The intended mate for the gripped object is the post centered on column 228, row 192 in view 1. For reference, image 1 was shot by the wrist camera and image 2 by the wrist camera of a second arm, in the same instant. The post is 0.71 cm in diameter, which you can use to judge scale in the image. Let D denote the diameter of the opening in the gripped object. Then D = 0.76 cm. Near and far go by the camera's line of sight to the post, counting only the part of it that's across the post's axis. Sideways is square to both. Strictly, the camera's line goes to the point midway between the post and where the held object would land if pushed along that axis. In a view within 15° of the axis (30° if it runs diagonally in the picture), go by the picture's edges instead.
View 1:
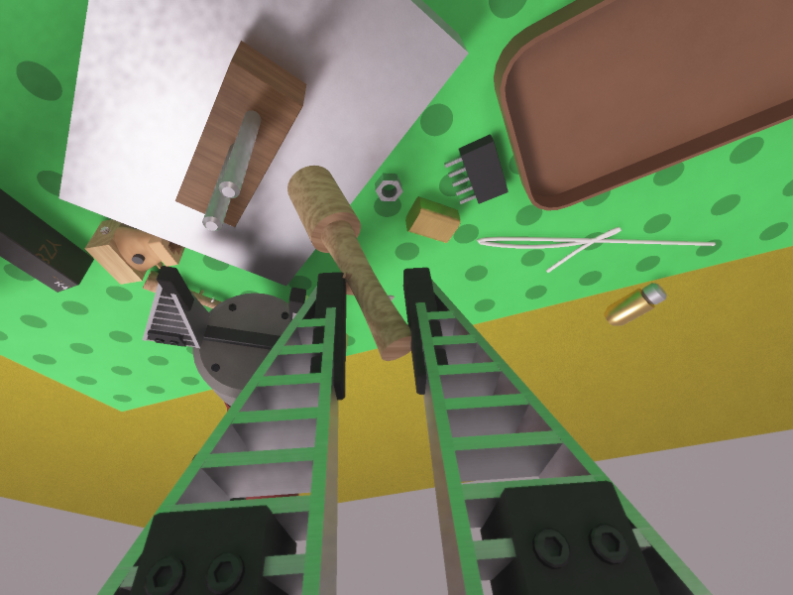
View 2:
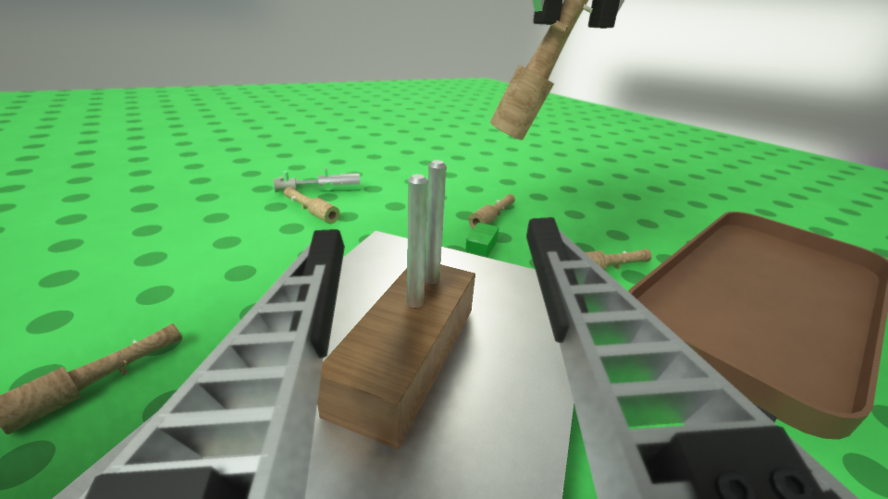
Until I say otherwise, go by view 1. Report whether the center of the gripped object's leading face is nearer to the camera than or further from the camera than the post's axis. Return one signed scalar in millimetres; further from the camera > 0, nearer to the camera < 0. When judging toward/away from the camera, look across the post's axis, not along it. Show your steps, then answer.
View 1: leading end at (310, 185), post at (228, 192)
View 2: leading end at (506, 131), post at (437, 162)
Let g be the gap along the axis, d the offset away from view 1's camera, and s the offset to the right in view 1
s ≈ 25.3 mm
In view 1 it looks -11.5 mm out along the axis: 0.62 g + 0.78 d - 0.1 s = -11.5
In view 2 it looks 14.0 mm out along the axis: 0.95 g - 0.31 d - 0.04 s = 14.0
Solving: g = 9.6 mm, d = -19.1 mm
Final answer: -19.1
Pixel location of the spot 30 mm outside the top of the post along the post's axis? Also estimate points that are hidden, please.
(209, 250)
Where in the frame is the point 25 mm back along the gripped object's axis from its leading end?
(337, 235)
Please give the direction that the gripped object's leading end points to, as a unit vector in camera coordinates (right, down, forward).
[-0.42, -0.74, 0.53]
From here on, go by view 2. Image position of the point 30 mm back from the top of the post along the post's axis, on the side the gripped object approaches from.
(441, 78)
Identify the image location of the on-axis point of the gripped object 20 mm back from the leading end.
(531, 83)
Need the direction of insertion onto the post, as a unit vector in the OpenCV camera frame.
[-0.06, 0.86, 0.51]
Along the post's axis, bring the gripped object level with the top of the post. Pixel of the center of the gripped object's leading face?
(503, 154)
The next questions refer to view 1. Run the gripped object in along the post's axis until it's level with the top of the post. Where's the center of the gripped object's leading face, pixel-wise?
(312, 169)
